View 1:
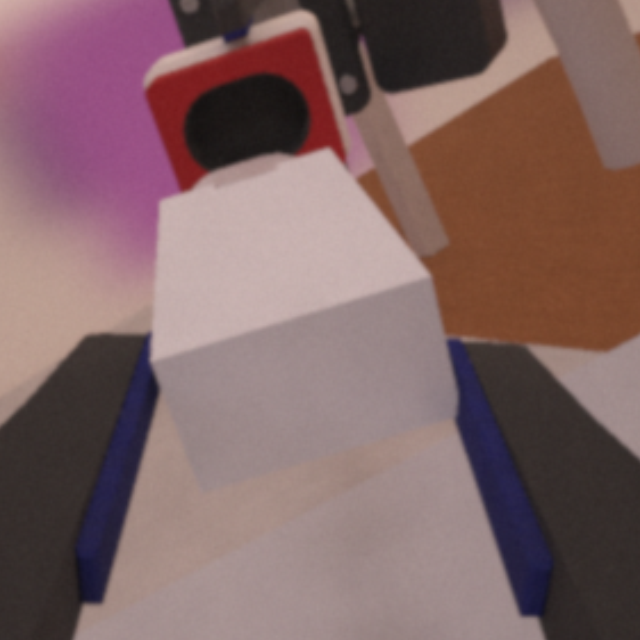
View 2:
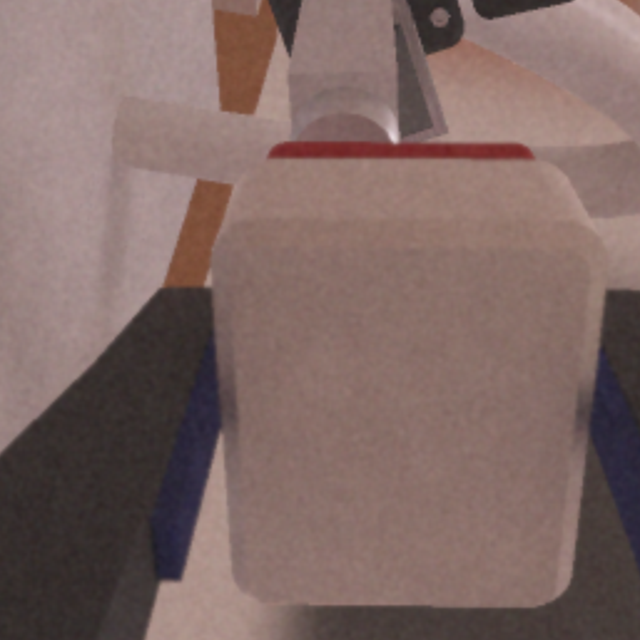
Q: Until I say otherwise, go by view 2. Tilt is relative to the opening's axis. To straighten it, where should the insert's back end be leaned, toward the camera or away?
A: It should be leaned away from the camera.

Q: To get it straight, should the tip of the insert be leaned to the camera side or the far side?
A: Lean it 7° to the camera side.

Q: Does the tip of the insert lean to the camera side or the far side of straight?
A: It leans to the far side, by 7°.

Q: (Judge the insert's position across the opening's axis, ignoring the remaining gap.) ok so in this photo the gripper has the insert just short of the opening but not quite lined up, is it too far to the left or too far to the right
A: too far to the left

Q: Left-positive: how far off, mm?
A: 5.7 mm

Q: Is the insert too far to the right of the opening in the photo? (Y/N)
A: N
